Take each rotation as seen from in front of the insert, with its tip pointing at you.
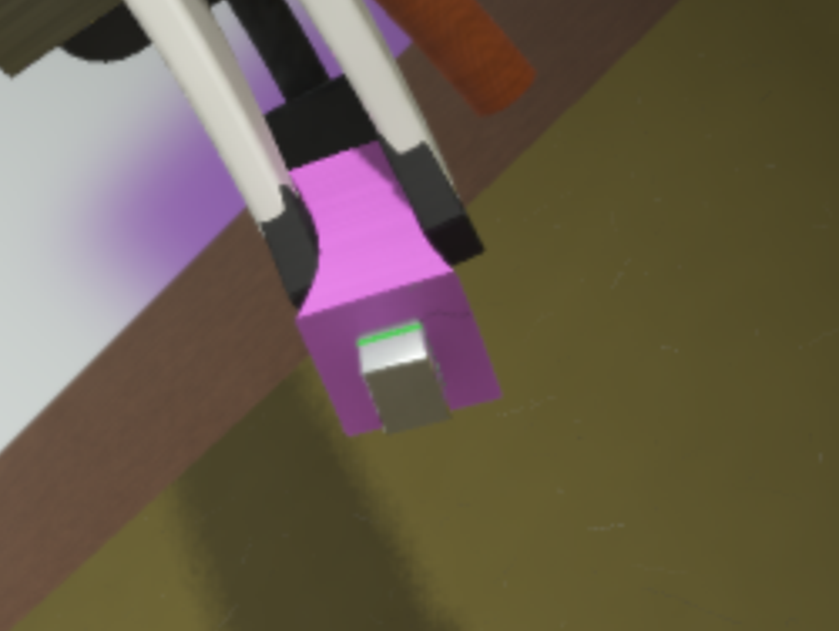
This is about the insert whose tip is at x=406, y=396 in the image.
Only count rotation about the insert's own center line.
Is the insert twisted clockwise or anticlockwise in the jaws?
clockwise
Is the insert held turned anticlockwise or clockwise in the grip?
clockwise
